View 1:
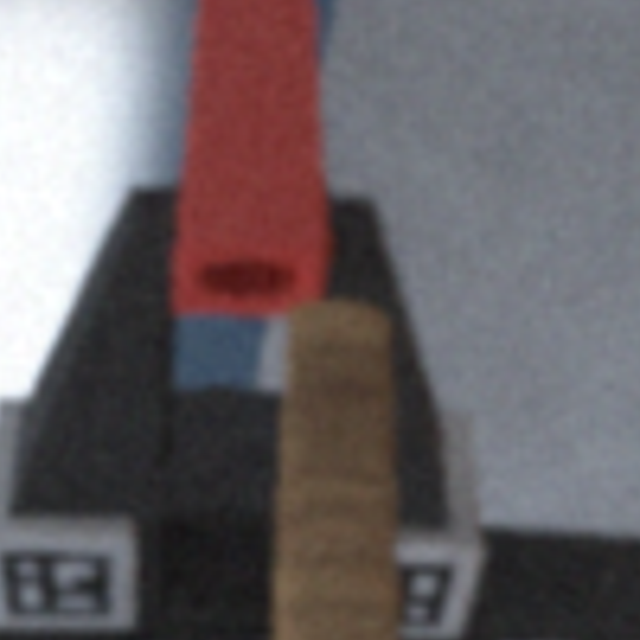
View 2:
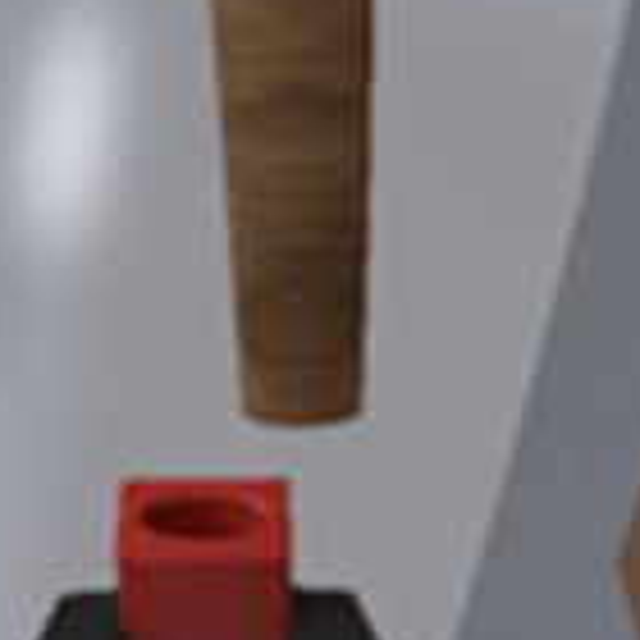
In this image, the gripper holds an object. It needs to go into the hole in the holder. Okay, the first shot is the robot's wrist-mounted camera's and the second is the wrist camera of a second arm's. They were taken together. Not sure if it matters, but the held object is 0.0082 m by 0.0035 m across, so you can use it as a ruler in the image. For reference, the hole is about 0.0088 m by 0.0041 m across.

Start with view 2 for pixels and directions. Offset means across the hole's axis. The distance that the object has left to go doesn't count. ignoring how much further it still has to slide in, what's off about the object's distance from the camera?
it's too far
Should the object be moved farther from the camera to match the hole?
No
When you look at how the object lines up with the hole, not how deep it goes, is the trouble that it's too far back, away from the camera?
Yes
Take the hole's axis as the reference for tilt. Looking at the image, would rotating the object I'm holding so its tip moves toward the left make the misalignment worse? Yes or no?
No
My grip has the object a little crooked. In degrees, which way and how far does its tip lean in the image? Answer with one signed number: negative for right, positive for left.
-2°
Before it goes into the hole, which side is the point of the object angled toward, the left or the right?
It's angled toward the right.
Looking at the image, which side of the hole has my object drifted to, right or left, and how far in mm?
Right, 7 mm
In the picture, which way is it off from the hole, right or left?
right
